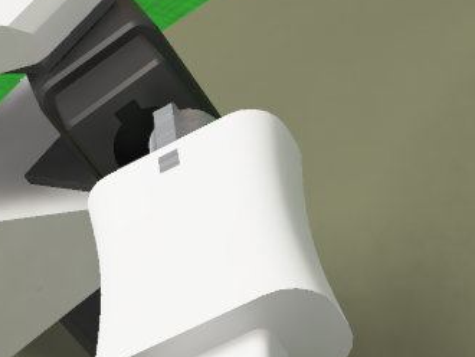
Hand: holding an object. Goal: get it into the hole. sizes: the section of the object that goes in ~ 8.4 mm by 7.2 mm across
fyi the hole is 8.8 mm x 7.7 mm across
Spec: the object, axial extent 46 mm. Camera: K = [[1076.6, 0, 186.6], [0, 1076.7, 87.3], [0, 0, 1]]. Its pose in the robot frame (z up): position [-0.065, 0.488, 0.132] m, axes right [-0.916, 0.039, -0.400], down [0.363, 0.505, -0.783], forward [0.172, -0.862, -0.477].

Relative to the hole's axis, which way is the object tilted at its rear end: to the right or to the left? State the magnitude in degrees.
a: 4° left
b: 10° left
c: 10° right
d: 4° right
b
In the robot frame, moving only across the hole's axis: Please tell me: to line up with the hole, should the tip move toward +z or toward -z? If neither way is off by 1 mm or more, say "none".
none
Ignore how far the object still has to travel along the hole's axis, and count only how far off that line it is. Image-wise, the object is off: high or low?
High
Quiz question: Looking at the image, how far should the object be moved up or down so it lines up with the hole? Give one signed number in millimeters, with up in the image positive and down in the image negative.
-1.9 mm
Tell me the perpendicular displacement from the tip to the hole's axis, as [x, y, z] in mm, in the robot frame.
[2.9, 0.9, -0.6]
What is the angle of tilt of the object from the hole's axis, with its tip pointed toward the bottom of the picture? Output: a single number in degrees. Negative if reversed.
-14
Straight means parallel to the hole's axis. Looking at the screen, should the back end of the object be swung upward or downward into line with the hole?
upward
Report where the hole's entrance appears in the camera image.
(153, 144)
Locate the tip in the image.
(187, 135)
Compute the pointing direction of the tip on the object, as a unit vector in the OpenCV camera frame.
[-0.09, -0.56, 0.82]
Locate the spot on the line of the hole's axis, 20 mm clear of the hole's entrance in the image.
(213, 240)
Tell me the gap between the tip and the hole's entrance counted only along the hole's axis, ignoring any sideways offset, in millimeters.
3.0 mm
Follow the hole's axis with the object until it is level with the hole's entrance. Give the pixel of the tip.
(178, 123)
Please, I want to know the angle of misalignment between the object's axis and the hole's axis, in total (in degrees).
18°
